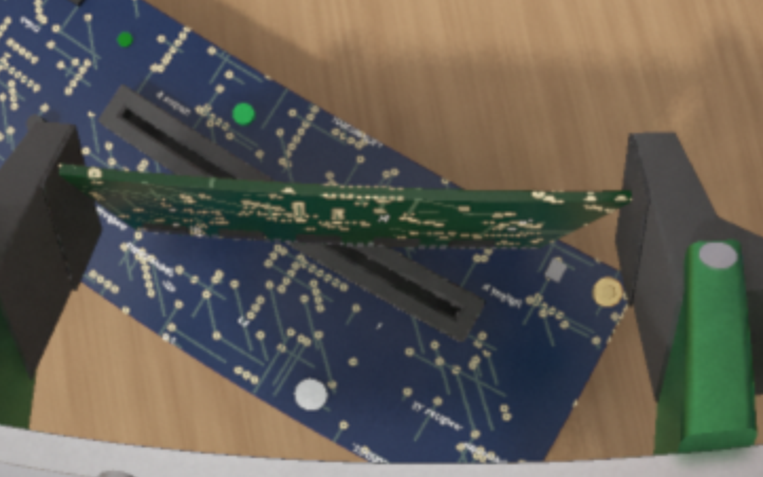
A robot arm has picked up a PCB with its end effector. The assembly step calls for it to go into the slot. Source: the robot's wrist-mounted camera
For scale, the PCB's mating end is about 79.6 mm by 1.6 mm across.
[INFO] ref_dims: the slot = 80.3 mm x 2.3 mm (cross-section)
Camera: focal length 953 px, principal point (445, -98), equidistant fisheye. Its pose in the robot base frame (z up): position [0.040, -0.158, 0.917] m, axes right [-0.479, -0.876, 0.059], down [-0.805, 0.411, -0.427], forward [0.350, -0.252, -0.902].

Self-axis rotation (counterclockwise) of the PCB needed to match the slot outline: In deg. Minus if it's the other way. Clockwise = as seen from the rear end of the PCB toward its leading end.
-29

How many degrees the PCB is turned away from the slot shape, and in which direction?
29° counterclockwise

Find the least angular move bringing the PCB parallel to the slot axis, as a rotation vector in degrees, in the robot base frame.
[-4, 0, 0]

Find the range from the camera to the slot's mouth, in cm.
19.5 cm

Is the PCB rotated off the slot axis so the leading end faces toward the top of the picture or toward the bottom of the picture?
Down

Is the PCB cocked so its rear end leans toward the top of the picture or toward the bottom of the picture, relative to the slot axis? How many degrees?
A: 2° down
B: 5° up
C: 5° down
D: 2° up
D

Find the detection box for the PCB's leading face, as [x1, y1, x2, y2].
[145, 224, 530, 249]

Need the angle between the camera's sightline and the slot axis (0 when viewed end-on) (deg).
9°

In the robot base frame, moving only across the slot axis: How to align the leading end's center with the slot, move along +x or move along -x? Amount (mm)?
+x, 10.4 mm

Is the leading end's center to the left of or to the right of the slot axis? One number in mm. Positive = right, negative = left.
11.4

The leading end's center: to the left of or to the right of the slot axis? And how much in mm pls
Right, 11.4 mm

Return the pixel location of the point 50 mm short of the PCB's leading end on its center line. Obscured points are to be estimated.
(345, 202)

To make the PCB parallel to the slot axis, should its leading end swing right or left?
Right

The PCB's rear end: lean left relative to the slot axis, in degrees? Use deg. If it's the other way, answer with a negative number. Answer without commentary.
-4

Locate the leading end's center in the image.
(338, 241)

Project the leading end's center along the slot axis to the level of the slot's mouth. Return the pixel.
(339, 242)

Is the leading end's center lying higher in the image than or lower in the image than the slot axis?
Lower

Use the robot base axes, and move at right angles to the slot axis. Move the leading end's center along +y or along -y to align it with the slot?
+y

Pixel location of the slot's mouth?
(283, 213)

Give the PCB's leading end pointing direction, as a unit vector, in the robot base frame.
[0.01, 0.08, -1.00]

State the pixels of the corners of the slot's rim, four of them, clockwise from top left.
(130, 109), (456, 305), (451, 315), (124, 118)
